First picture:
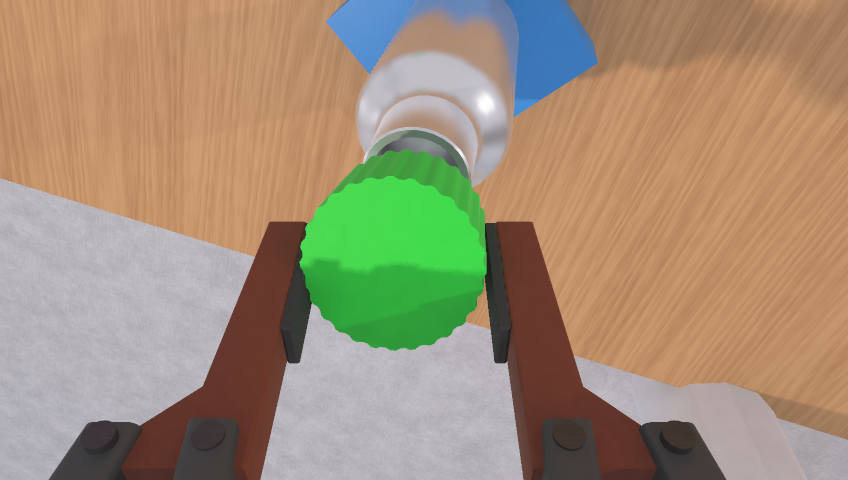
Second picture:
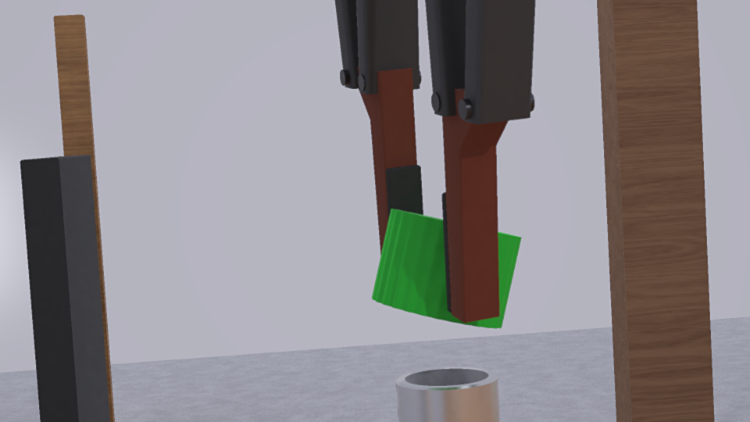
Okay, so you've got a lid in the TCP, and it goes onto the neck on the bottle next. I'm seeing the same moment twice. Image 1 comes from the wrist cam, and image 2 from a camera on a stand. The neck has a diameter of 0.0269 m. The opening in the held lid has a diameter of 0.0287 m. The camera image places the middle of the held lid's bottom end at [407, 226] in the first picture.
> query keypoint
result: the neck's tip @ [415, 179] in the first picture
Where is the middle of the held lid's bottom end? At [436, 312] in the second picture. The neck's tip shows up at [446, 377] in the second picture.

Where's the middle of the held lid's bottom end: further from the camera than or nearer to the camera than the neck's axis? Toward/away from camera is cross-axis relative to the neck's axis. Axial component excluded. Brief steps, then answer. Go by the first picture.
The first picture: leading end at [407, 226], neck at [415, 179]
The second picture: leading end at [436, 312], neck at [446, 377]
Let g be the gap along the axis, d the offset away from the first picture's camera, and s the offset to the right in the first picture
s ≈ 1.4 mm
In the first picture it looks 10.6 mm out along the axis: 0.51 g + 0.86 d - 0.01 s = 10.6
In the second picture it looks 16.7 mm out along the axis: 0.98 g - 0.03 d - 0.2 s = 16.7
Solving: g = 17.4 mm, d = 2.0 mm
Answer: further
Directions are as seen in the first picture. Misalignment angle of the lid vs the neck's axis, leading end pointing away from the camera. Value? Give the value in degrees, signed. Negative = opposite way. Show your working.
If it were straight, the lid would be seen about 35° from end-on
It's seen about 20° from end-on
Its rear end leans 35 - 20 = 15° nearer to the camera, so its leading end points further from the camera
Answer: +15
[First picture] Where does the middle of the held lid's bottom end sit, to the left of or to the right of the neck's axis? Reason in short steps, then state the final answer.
Leading end at [407, 226], neck at [415, 179]
Gap along the axis ≈ 17.4 mm
Pushed straight on, it lands at [419, 187]
Its miss has a component of 6.0 px to the right
Scale that way ≈ 4.12 px/mm
Offset = 6.0 / 4.12 = 1.5 mm
Answer: right
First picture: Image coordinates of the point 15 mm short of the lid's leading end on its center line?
[398, 250]
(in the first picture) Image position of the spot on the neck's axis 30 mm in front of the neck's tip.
[392, 252]
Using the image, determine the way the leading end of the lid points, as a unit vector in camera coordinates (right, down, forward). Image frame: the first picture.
[0.09, -0.33, 0.94]
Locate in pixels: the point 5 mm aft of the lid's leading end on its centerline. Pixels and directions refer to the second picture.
[440, 293]
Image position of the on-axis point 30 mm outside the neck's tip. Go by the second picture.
[440, 263]
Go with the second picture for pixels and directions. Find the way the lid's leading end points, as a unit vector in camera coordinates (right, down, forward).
[-0.21, 0.98, 0.02]
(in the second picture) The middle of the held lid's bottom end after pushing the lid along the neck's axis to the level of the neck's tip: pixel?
[440, 378]
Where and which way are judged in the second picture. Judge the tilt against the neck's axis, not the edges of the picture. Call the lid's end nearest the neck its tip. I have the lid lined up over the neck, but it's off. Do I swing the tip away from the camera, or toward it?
Away from the camera.
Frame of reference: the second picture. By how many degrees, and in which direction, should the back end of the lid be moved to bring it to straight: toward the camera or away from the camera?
4°, toward the camera
